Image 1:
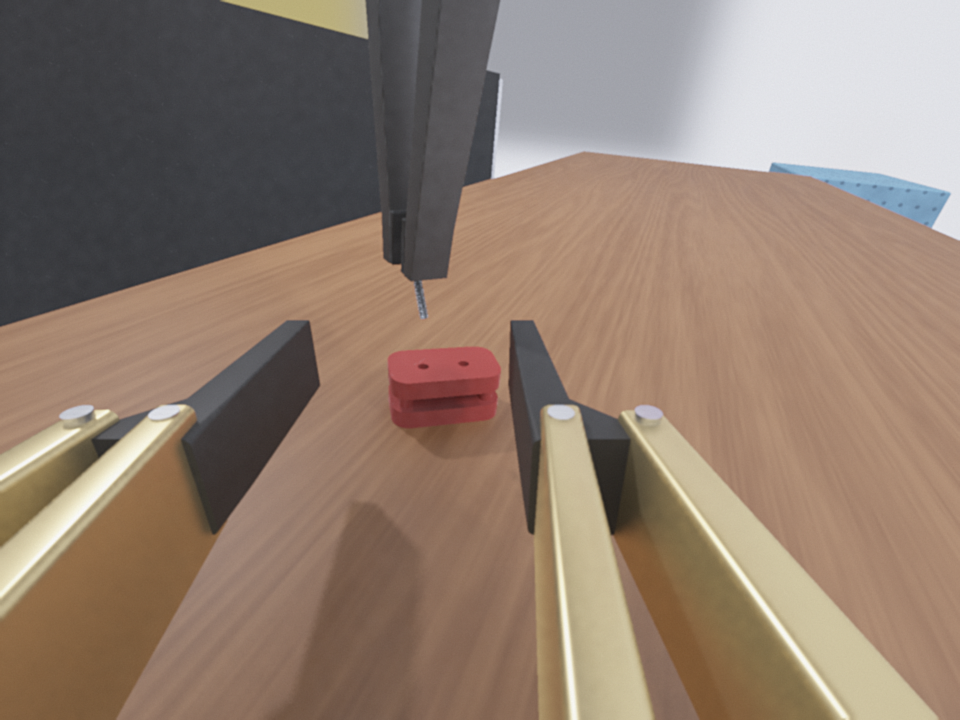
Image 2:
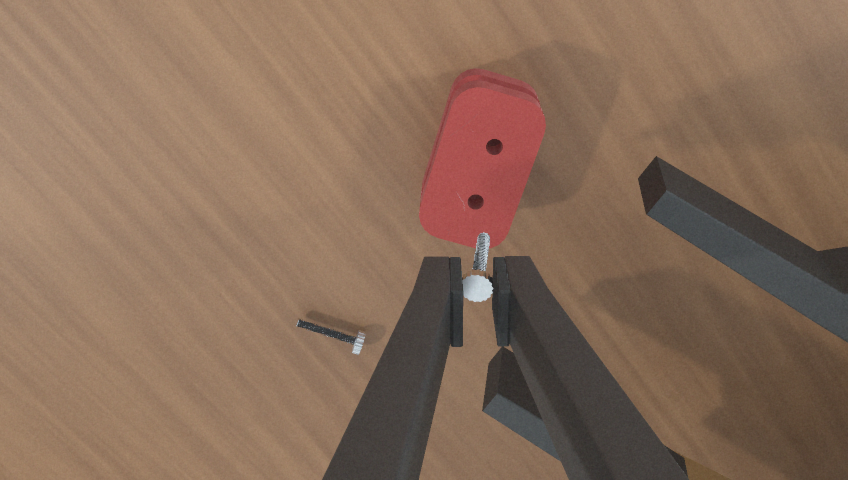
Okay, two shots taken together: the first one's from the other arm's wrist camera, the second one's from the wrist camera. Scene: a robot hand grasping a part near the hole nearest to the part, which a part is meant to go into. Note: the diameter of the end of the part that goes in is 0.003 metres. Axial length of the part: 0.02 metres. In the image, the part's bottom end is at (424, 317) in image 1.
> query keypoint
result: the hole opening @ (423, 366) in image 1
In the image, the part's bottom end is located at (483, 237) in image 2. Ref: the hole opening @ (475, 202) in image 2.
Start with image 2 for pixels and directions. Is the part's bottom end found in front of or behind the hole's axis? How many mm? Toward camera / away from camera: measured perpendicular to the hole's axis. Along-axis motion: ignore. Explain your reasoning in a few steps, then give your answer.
Image 2: tip at (483, 237), hole at (475, 202)
Image 1: tip at (424, 317), hole at (423, 366)
Let g be the gap along the axis, d the offset away from image 2's camera, and s the offset to the right in image 2
s ≈ 1.4 mm
In image 2 it looks 8.4 mm out along the axis: 0.37 g + 0.93 d - 0.01 s = 8.4
In image 1 it looks 16.8 mm out along the axis: 0.86 g - 0.26 d - 0.44 s = 16.8
Solving: g = 20.5 mm, d = 0.9 mm
=> behind, 0.9 mm

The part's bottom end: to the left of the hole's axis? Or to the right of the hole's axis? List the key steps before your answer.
Tip at (483, 237), hole at (475, 202)
Gap along the axis ≈ 20.5 mm
Pushed straight in, it lands at (481, 204)
Its miss has a component of 5.5 px to the right
Scale that way ≈ 3.92 px/mm
Offset = 5.5 / 3.92 = 1.4 mm
=> right

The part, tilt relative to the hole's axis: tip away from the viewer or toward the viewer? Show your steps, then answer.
If it were straight, the part would be seen about 24° from end-on
It's seen about 33° from end-on
Its tail end leans 33 - 24 = 9° away from the viewer, so its tip points toward the viewer
=> toward

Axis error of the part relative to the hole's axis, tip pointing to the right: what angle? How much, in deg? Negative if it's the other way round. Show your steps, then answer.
Tip at (483, 237)
20 mm back along its center line: (476, 287)
If it were straight, that would be at (487, 276)
The difference has a component of 11.3 px to the left
At about 4.7 px/mm, that's 11.3 / 4.7 = 2.4 mm
Its tail end leans asin(2.4 / 20) = 7° that way, so its tip points to the right
=> 7

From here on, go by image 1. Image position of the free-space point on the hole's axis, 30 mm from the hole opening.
(424, 290)

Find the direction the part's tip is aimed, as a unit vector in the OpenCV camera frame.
[0.11, 0.87, 0.48]

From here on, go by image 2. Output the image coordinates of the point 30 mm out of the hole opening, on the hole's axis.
(478, 252)

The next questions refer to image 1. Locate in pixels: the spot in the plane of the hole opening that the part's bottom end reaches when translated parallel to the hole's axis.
(423, 368)

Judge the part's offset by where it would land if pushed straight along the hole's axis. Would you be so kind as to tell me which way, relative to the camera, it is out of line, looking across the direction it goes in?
Toward the camera
